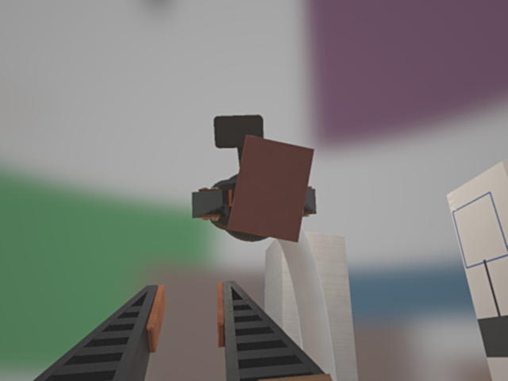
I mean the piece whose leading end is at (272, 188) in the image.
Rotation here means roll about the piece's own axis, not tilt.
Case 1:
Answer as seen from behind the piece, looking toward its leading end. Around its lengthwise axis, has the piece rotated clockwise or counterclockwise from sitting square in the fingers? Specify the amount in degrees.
13° counterclockwise
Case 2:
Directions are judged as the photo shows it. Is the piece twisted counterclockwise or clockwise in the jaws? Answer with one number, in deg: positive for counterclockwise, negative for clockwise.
-13
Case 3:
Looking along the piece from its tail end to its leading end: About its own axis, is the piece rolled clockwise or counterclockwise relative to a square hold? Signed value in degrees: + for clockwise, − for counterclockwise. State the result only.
-13
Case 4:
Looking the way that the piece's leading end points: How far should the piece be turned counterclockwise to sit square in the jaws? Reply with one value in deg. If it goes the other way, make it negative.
-13
